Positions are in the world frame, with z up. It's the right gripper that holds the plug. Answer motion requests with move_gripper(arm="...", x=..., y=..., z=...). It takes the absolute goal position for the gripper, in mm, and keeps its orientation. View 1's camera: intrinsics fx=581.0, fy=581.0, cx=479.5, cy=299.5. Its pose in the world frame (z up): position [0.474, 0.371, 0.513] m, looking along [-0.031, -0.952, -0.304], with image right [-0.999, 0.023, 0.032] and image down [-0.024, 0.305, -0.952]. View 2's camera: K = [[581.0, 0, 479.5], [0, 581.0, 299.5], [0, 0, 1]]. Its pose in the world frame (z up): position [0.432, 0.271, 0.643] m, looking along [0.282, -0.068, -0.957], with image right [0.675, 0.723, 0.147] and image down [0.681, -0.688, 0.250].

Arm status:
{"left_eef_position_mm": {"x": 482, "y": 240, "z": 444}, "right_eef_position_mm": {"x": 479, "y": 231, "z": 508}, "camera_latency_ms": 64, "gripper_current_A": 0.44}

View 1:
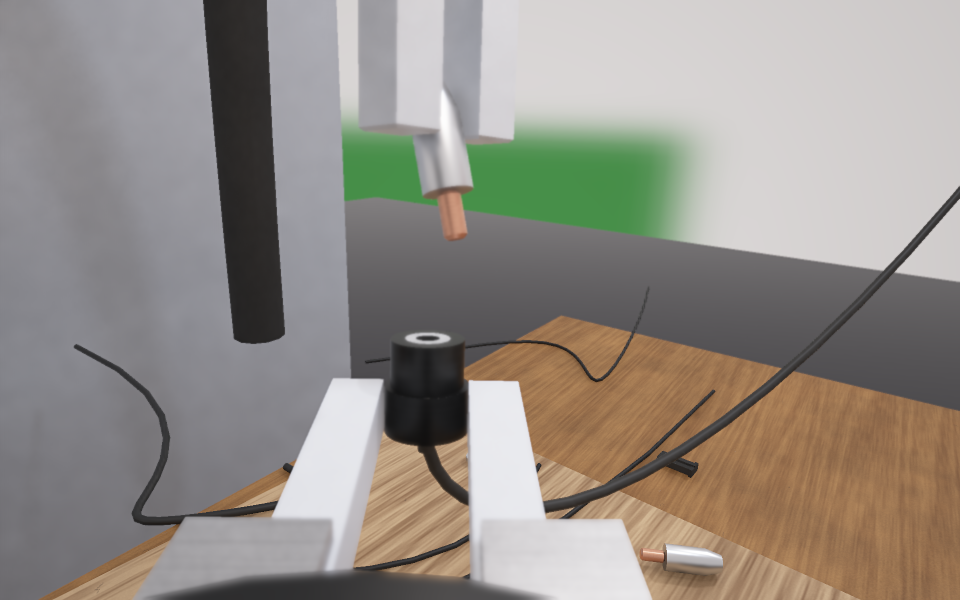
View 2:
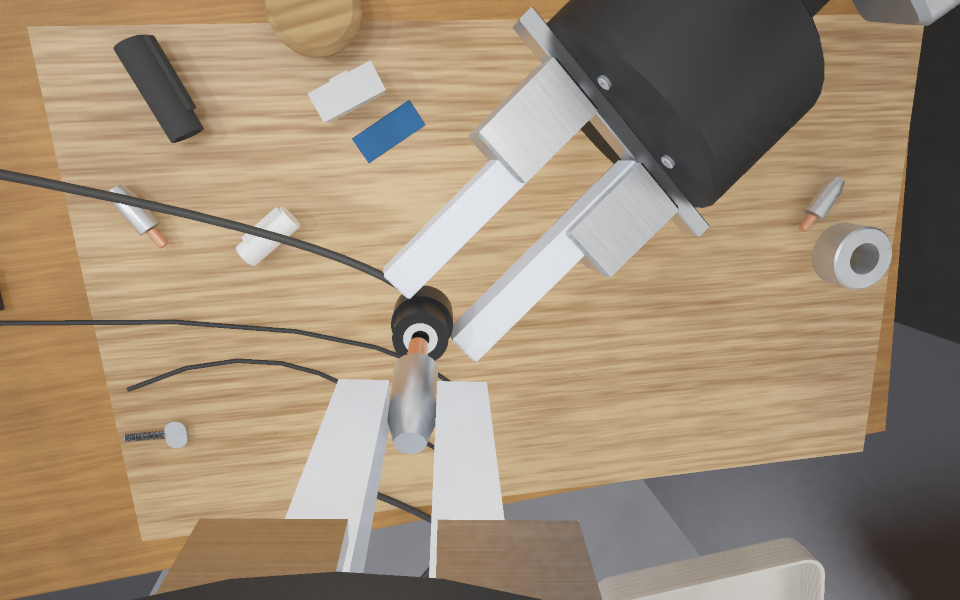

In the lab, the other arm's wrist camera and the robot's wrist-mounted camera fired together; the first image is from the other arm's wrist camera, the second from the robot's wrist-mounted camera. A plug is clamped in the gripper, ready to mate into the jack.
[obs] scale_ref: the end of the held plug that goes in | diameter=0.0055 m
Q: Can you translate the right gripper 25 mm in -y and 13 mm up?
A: move_gripper(arm="right", x=479, y=206, z=521)
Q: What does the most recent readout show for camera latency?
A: 64 ms
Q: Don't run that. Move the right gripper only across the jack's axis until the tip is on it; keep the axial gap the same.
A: move_gripper(arm="right", x=486, y=224, z=507)
